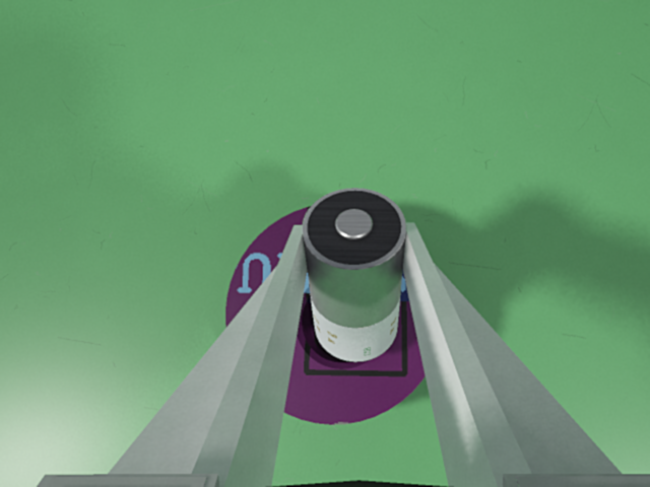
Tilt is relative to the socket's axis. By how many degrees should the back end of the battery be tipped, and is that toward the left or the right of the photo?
4.7°, toward the left.

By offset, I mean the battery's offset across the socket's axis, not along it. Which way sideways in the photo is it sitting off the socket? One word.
right

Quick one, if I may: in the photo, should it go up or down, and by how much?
Up, 1.8 mm

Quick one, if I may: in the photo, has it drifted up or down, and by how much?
Down, 1.8 mm

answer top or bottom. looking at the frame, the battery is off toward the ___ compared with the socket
bottom

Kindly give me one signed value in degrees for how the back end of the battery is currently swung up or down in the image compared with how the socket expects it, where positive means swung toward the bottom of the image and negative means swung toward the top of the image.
-25.2°
